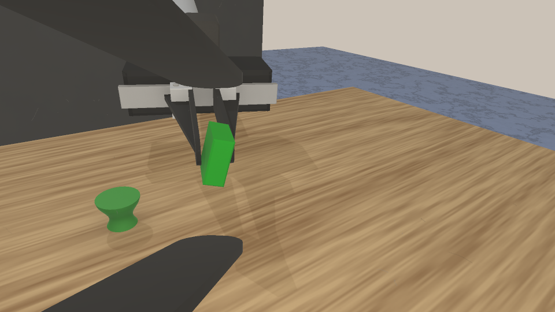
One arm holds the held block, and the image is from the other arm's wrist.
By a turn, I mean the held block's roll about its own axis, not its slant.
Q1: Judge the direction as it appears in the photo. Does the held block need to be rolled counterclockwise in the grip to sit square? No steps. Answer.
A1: yes
